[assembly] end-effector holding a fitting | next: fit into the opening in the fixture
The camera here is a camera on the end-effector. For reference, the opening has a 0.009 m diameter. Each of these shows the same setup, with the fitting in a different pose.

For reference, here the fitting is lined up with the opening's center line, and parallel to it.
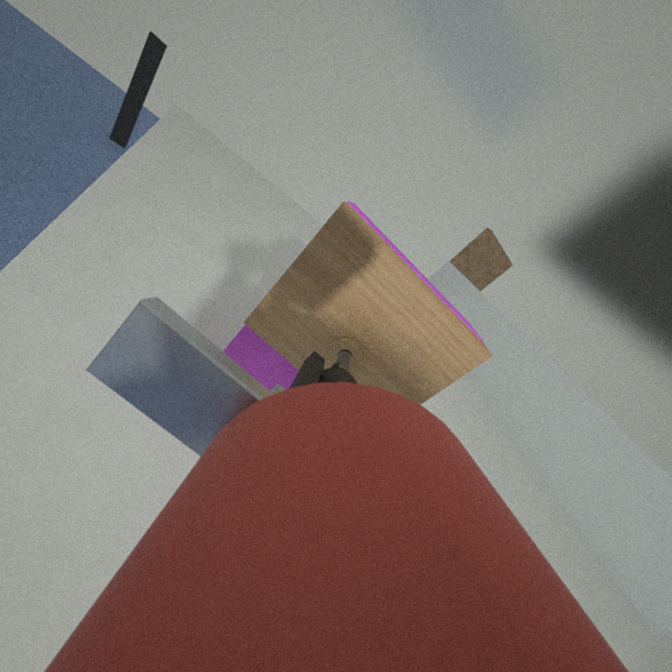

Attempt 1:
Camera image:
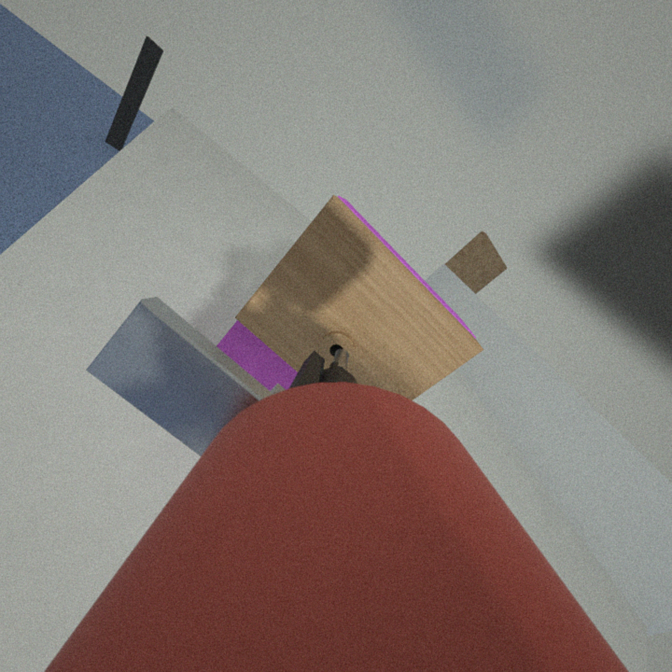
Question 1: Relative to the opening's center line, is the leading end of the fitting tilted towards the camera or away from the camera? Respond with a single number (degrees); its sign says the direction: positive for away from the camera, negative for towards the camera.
-1
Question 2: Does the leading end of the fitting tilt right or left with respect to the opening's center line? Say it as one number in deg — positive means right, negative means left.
-3
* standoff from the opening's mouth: 0.07 cm

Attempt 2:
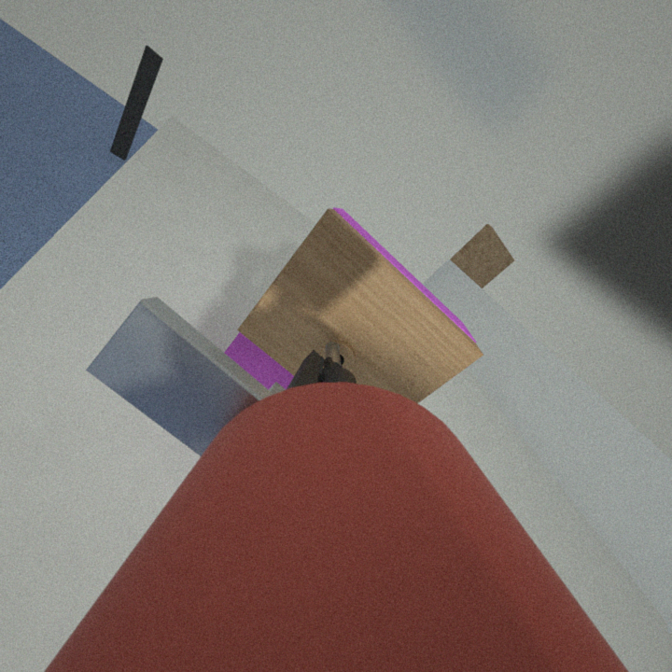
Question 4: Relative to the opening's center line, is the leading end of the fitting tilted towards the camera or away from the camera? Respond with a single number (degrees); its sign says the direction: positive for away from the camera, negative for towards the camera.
-4
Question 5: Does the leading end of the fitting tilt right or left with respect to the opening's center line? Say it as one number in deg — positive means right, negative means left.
-13
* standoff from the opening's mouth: 0.14 cm

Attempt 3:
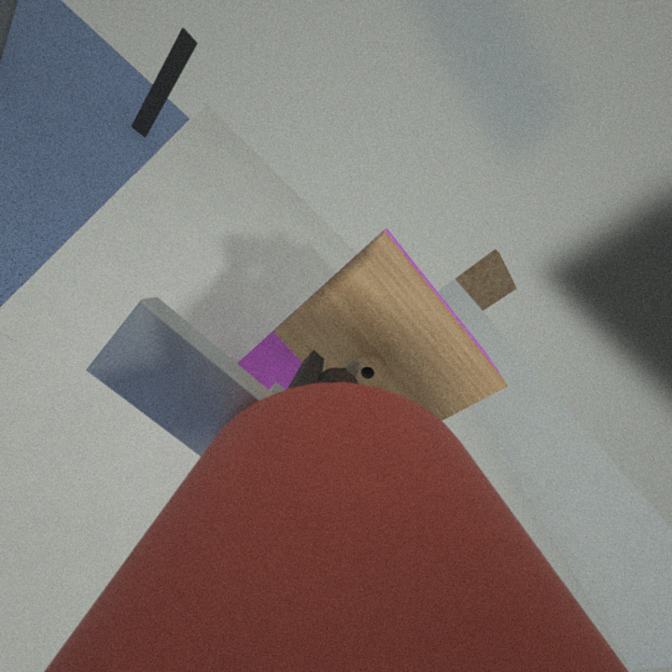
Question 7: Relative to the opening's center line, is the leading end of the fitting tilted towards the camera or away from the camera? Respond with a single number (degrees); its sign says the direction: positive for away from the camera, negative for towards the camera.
6
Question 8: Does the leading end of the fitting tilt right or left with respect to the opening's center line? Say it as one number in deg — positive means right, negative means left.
8
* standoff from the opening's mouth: 0.79 cm

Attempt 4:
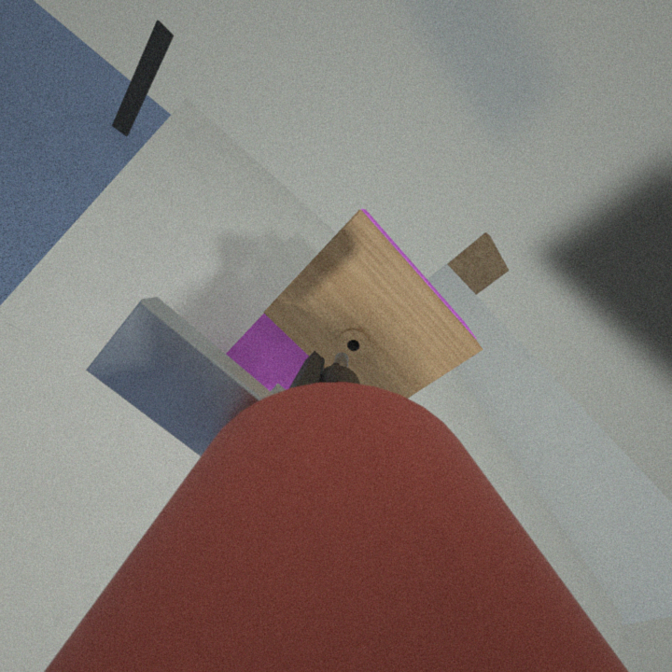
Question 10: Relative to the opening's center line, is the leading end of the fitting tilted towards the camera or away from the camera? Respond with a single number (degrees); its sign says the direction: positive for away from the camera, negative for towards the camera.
5
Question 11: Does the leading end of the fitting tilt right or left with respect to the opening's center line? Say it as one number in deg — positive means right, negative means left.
-4
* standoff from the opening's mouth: 2.39 cm

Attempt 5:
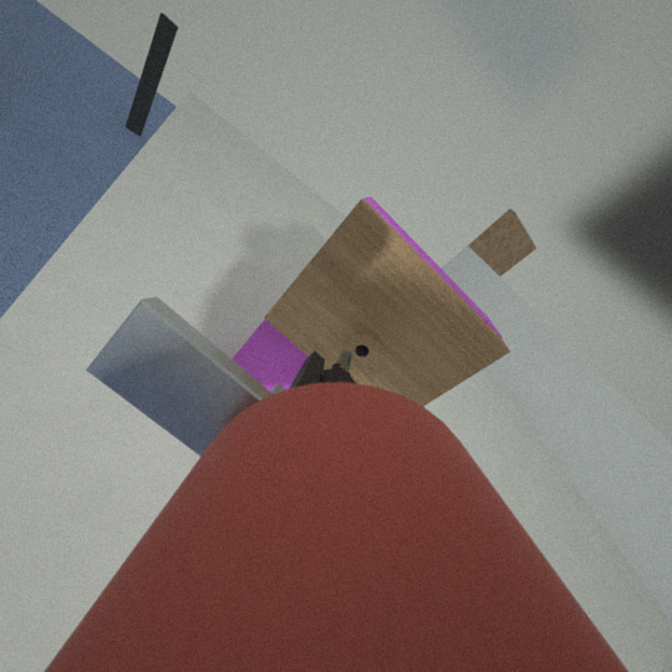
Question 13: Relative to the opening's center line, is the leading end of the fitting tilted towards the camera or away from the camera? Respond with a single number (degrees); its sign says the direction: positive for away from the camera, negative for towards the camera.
2
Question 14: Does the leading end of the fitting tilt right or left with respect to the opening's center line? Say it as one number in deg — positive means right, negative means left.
0
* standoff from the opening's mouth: 0.82 cm

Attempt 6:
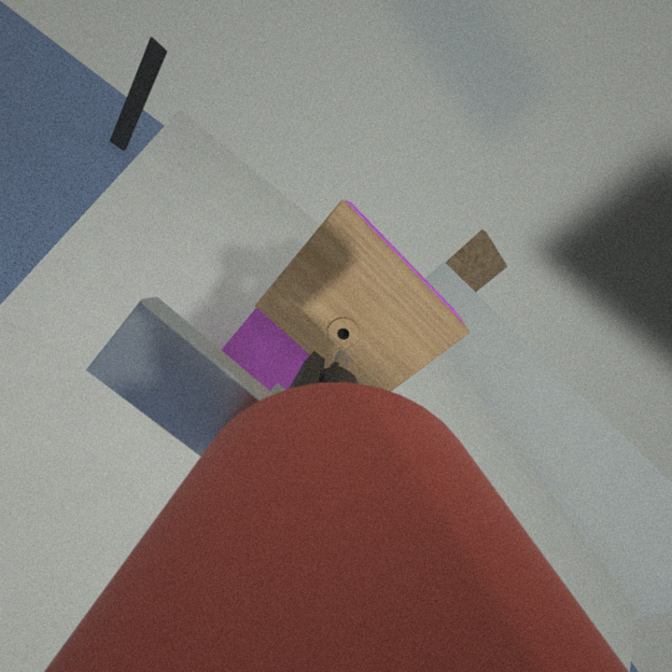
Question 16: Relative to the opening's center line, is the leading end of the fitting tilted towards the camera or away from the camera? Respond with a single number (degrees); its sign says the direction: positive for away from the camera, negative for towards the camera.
1
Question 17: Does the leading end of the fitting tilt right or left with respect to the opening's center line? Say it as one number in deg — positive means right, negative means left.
-2
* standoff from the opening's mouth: 2.96 cm
